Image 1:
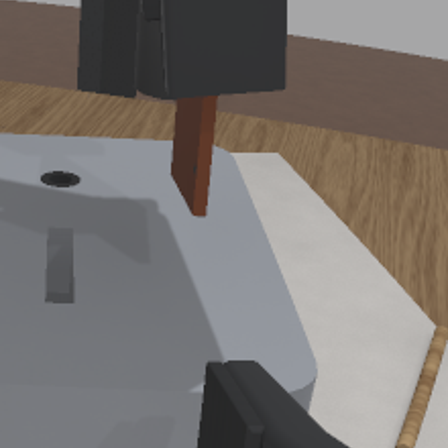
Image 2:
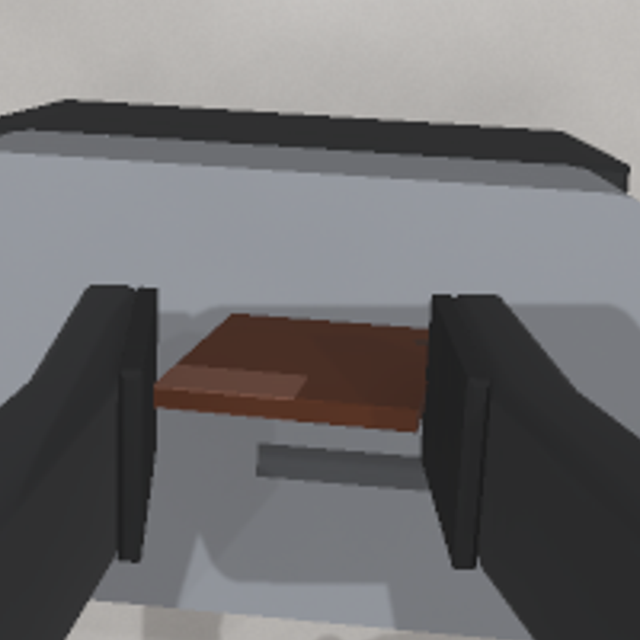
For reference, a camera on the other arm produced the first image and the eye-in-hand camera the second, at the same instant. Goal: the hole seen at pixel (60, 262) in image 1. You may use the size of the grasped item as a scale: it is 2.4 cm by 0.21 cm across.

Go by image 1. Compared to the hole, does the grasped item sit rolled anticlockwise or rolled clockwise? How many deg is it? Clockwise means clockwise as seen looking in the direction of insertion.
2 deg anticlockwise
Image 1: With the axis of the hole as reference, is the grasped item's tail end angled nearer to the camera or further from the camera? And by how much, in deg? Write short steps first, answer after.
Leading end at [187, 194]
10 mm back along its center line: [192, 134]
If it were straight, that would be at [192, 136]
The difference has a component of 2.8 px further from the camera
At about 2.16 px/mm, that's 2.8 / 2.16 = 1.3 mm
Its tail end leans asin(1.3 / 10) = 7° that way, so its leading end points nearer to the camera
Final answer: 7 deg further
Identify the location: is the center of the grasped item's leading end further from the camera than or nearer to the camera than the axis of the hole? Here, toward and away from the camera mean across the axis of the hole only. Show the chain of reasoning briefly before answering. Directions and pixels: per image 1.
Image 1: leading end at [187, 194], hole at [60, 262]
Image 2: leading end at [335, 329], hole at [362, 468]
Let g be the gap along the axis, d the offset away from image 1's camera, and s the offset to the right in image 1
s ≈ 19.5 mm
In image 1 it looks 12.0 mm out along the axis: 0.89 g + 0.46 d - 0.03 s = 12.0
In image 2 it looks -2.9 mm across the axis (right is positive): -0.99 d + 0.17 s = -2.9
Solving: g = 10.9 mm, d = 6.3 mm
Final answer: further
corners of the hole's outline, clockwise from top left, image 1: [47, 227], [72, 228], [74, 303], [45, 302]
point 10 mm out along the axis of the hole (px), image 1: [62, 206]
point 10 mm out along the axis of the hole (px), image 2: [363, 499]
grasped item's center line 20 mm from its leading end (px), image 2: [304, 374]
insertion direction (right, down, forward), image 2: [0.09, -0.11, 0.99]
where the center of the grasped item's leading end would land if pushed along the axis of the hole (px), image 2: [336, 308]
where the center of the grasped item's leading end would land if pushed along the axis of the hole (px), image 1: [180, 255]
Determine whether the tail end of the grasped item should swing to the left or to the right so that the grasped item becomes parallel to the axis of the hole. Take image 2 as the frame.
right
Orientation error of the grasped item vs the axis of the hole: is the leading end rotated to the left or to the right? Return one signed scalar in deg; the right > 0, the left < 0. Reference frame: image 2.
+8
